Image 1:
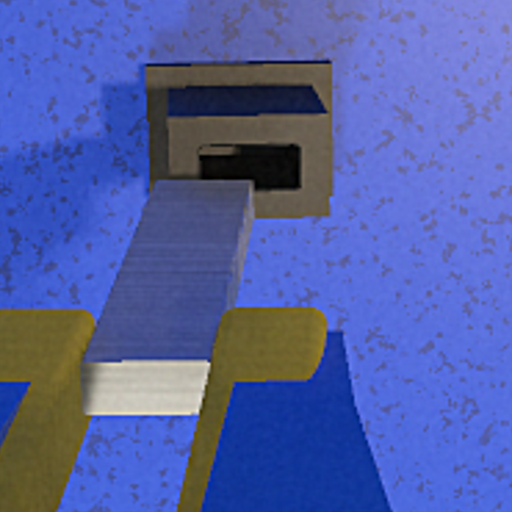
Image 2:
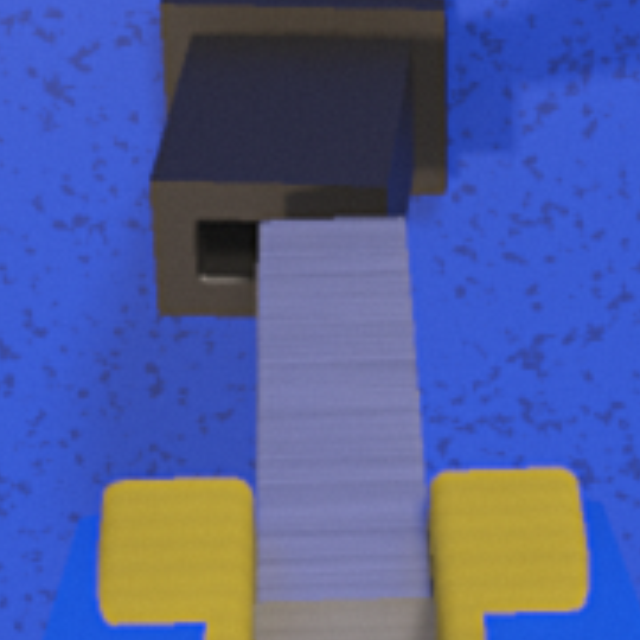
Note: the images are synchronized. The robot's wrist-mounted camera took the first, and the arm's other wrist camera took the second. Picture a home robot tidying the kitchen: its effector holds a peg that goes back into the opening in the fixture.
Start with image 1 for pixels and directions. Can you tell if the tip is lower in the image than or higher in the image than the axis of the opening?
lower

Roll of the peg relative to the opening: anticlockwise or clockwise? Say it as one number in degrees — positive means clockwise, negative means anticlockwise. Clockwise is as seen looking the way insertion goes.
0

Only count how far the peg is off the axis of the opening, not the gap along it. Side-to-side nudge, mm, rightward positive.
4.1 mm

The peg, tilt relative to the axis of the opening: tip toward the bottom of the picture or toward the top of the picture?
up

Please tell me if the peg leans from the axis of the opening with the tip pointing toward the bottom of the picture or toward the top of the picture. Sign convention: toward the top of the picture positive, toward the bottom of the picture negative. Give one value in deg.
5

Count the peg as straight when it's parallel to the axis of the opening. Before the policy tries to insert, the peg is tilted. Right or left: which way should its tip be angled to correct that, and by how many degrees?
Left, 7 degrees

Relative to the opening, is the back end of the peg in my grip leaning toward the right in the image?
No
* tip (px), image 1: (204, 201)
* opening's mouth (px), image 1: (249, 168)
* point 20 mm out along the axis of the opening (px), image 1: (262, 214)
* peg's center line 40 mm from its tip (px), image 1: (151, 373)
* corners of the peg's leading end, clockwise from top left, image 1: (154, 180), (253, 180), (254, 221), (156, 221)
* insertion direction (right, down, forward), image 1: [-0.13, -0.25, 0.96]
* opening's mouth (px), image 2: (270, 252)
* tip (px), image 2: (333, 248)
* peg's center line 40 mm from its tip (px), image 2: (344, 604)
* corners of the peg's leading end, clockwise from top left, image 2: (258, 221), (405, 217), (406, 275), (261, 279)
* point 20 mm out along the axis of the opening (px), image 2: (228, 437)
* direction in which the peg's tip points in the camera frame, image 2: [-0.04, -0.49, 0.87]
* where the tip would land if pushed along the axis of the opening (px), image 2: (338, 221)
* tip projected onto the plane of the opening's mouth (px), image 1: (203, 193)

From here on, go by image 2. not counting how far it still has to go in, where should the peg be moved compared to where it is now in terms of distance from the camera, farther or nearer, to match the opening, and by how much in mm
farther, 3.0 mm

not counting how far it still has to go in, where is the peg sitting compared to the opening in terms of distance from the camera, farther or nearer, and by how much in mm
nearer, 3.0 mm

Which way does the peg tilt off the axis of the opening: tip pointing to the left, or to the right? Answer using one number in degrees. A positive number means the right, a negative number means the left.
-5

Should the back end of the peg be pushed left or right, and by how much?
Left, 5°
